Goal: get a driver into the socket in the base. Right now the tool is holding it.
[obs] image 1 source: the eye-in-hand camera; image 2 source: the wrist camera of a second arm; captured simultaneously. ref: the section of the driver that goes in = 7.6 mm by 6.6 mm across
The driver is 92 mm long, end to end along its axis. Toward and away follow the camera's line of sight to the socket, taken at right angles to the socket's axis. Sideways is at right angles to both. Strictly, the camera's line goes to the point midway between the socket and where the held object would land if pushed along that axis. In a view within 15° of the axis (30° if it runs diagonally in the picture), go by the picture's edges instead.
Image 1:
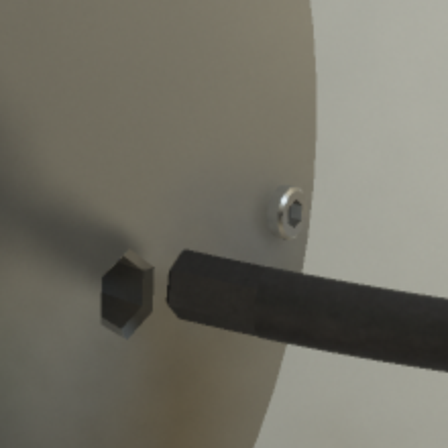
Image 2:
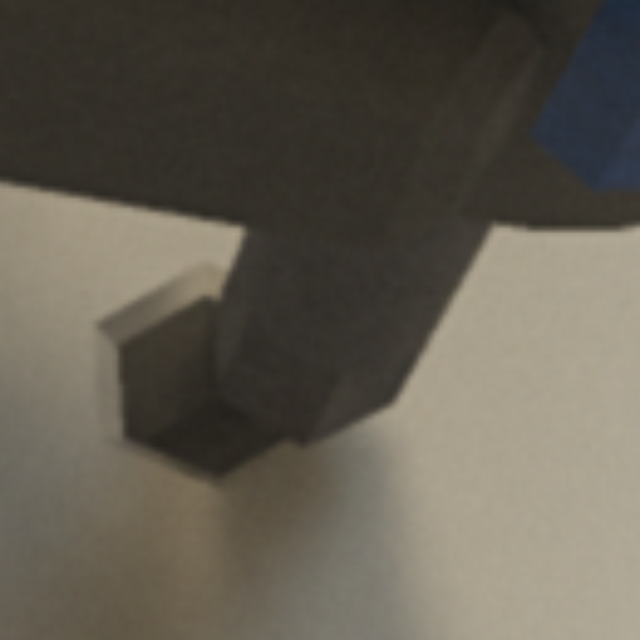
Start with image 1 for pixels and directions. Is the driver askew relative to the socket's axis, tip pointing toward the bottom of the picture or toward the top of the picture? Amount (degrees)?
Down, 4 degrees
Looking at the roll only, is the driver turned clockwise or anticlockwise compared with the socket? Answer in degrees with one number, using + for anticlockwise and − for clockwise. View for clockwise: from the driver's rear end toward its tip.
-5
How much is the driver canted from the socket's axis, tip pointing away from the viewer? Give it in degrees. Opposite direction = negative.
-15
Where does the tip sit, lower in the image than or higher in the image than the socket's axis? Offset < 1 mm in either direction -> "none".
Higher
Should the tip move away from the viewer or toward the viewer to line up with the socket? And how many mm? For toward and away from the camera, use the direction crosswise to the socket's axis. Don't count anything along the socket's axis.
Toward, 2.4 mm
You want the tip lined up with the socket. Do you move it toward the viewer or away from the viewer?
Toward
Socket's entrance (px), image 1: [127, 294]
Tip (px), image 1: [177, 283]
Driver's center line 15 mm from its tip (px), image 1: [311, 311]
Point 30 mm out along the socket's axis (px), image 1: [375, 369]
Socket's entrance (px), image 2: [212, 374]
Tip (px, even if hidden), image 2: [304, 353]
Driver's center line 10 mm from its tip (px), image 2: [346, 267]
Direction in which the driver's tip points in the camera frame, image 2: [-0.17, 0.29, 0.94]
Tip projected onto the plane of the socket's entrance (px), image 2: [303, 411]
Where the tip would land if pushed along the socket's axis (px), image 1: [147, 273]
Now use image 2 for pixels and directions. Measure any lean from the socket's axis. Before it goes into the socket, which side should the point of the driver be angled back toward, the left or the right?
It should be angled back toward the right.
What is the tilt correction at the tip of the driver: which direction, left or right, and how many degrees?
Right, 8°
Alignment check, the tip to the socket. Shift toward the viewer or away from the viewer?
Away
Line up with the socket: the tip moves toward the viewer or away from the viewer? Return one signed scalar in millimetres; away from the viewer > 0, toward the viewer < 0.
1.6
